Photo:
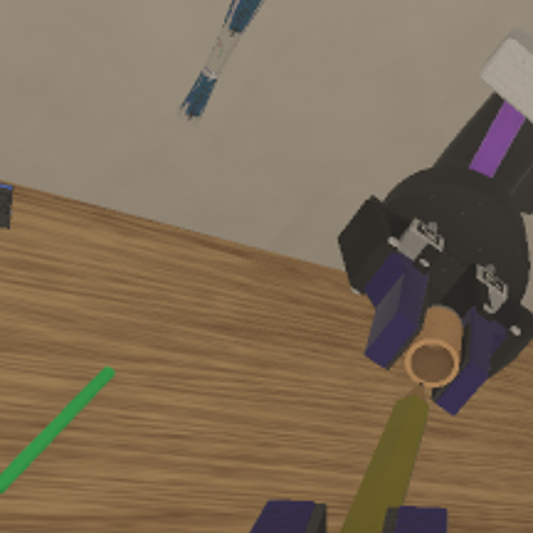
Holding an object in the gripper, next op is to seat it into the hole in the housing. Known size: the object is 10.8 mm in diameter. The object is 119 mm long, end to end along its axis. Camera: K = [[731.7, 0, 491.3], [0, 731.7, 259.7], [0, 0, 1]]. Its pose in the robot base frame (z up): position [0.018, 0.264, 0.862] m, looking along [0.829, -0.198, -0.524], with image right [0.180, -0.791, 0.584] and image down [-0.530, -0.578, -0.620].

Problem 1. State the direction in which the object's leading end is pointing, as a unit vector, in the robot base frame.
[0.90, -0.12, -0.41]
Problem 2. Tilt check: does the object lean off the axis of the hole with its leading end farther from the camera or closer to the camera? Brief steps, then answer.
If it were straight, the object would be seen about 29° from end-on
It's seen about 19° from end-on
Its rear end leans 29 - 19 = 10° closer to the camera, so its leading end points farther from the camera
=> farther
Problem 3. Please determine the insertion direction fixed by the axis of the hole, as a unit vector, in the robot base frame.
[0.96, 0.00, -0.29]
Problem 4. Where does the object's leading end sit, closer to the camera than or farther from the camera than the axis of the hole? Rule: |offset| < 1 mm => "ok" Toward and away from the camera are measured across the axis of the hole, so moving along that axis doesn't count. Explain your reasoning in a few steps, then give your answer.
Leading end at (421, 383), hole at (432, 363)
Gap along the axis ≈ 19.2 mm
Pushed straight in, it lands at (426, 356)
Its miss has a component of 6.1 px closer to the camera
Scale that way ≈ 2.65 px/mm
Offset = 6.1 / 2.65 = 2.3 mm
=> closer
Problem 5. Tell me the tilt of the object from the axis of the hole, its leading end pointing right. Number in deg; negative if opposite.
3
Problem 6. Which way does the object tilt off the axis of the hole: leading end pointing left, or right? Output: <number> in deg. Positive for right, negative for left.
3
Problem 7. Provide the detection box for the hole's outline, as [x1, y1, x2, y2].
[410, 343, 453, 382]
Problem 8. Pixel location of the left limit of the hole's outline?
(410, 359)
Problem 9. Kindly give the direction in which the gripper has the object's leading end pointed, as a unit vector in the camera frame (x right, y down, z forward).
[0.02, -0.15, 0.99]
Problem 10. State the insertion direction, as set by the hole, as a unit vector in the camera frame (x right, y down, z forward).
[0.00, -0.33, 0.95]
